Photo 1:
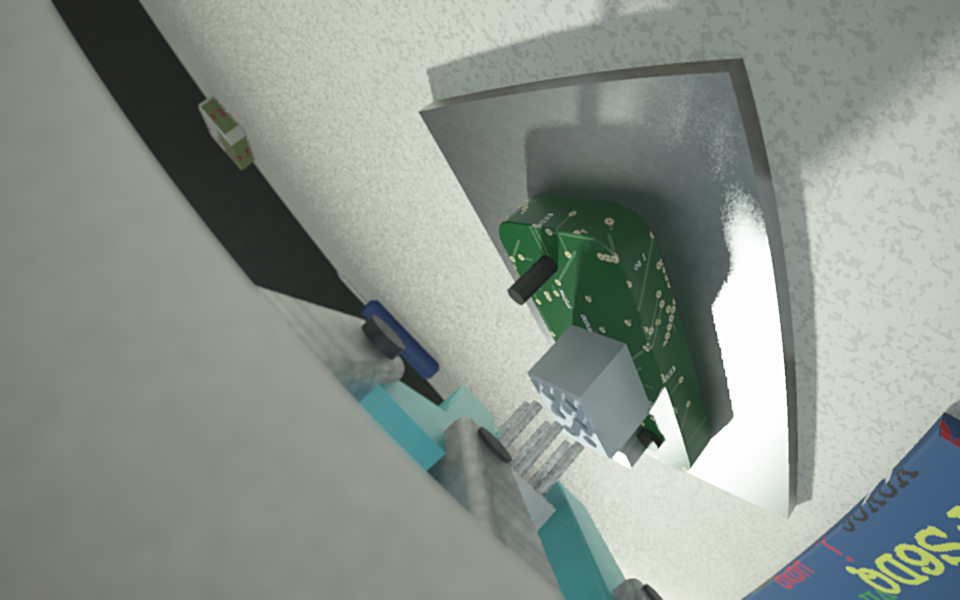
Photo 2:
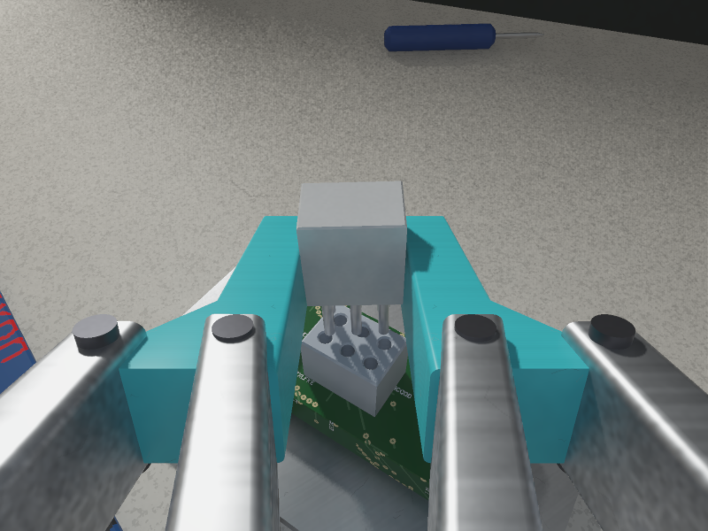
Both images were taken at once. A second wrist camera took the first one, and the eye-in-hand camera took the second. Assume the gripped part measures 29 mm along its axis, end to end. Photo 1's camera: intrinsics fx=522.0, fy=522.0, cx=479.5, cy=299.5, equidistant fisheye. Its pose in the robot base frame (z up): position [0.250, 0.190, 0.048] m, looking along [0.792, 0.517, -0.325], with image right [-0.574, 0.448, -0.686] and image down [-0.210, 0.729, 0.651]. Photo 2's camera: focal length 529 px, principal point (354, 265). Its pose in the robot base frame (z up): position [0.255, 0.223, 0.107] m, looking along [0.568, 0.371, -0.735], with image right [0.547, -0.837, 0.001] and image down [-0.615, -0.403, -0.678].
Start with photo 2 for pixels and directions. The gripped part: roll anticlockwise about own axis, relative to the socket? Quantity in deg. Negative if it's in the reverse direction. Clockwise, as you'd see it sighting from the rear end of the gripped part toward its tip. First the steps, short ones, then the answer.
Across its tip, its midline runs from (326, 321) to (386, 319)
Matched to the socket, that would run from (331, 308) to (382, 333)
So it's rolled about 33° anticlockwise
So: 33
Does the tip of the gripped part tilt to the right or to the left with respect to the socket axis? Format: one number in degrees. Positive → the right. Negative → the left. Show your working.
Tip at (356, 320)
20 mm back along its center line: (353, 245)
If it were straight, that would be at (357, 247)
The difference has a component of 3.7 px to the left
At about 6.07 px/mm, that's 3.7 / 6.07 = 0.6 mm
Its rear end leans asin(0.6 / 20) = 2° that way, so its tip points to the right
So: 2
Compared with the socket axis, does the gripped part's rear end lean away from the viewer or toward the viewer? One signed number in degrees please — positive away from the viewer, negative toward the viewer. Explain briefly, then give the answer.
Tip at (356, 320)
20 mm back along its center line: (353, 245)
If it were straight, that would be at (357, 247)
The difference has a component of 2.2 px away from the viewer
At about 4.31 px/mm, that's 2.2 / 4.31 = 0.5 mm
Its rear end leans asin(0.5 / 20) = 1° that way, so its tip points toward the viewer
So: 1
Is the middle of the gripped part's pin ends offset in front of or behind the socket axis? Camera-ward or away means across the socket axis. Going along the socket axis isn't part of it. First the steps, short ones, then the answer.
Photo 2: tip at (356, 320), socket at (355, 340)
Photo 1: tip at (554, 424), socket at (569, 418)
Let g be the gap along the axis, d the offset away from photo 2's camera, and s the offset to the right in photo 2
s ≈ 0.3 mm
In photo 2 it looks 3.8 mm out along the axis: 0.57 g + 0.82 d = 3.8
In photo 1 it looks 2.4 mm out along the axis: 0.96 g + 0.27 d - 0.08 s = 2.4
Solving: g = 1.5 mm, d = 3.6 mm
So: behind
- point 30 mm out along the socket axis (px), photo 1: (441, 553)
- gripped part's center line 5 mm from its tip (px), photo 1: (535, 446)
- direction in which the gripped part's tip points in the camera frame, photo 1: [0.67, -0.68, 0.30]
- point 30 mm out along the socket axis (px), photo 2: (355, 224)
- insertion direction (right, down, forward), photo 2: [0.00, 0.68, 0.73]
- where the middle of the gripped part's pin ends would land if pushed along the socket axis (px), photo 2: (356, 325)
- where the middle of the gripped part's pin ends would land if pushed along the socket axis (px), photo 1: (560, 417)
